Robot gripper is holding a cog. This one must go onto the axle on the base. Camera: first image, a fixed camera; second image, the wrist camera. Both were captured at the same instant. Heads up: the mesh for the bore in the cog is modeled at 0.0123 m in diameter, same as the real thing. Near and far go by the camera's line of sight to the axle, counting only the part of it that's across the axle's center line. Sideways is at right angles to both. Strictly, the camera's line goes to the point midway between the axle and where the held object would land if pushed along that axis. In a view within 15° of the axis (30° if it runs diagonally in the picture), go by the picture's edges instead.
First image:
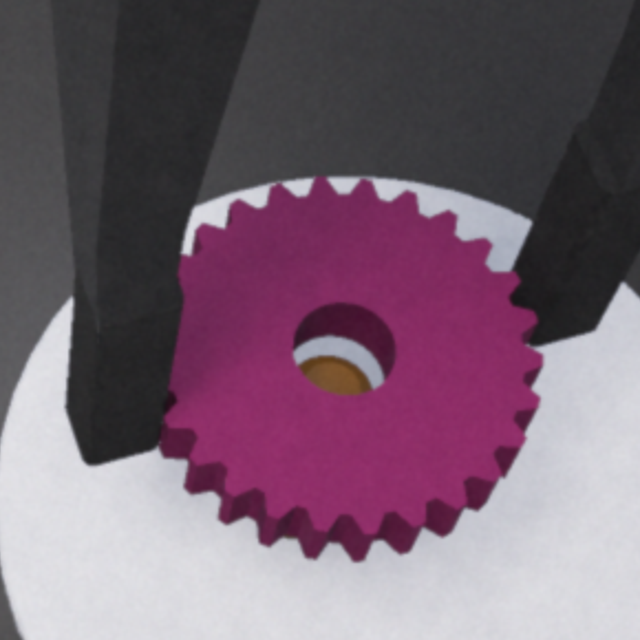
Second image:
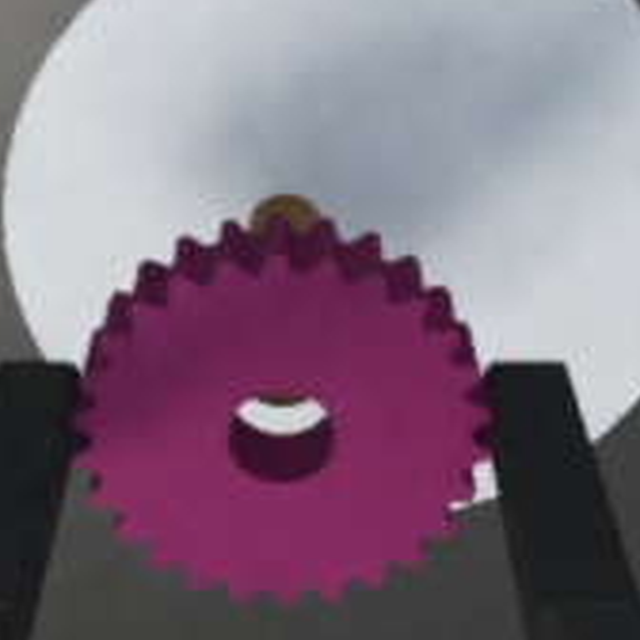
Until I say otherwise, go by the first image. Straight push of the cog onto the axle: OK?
Yes. It's lined up and straight, so push it straight on.
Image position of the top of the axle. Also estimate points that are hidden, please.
[331, 388]
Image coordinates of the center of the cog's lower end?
[333, 381]
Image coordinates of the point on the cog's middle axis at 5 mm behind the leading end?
[339, 364]
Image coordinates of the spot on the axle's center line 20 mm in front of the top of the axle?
[355, 316]
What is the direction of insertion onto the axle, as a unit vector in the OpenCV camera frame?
[0.01, 0.43, 0.90]
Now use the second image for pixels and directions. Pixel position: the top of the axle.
[282, 379]
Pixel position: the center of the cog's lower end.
[282, 389]
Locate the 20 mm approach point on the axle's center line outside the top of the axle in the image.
[280, 489]
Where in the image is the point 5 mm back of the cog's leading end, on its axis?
[281, 415]
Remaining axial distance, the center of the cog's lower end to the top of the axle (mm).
2.1 mm
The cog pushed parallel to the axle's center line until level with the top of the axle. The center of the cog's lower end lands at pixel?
[282, 379]
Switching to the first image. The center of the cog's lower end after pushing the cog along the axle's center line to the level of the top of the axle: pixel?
[331, 388]
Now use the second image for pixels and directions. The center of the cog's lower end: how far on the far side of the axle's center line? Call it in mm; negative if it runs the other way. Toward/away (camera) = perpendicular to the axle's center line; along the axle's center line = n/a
0.0
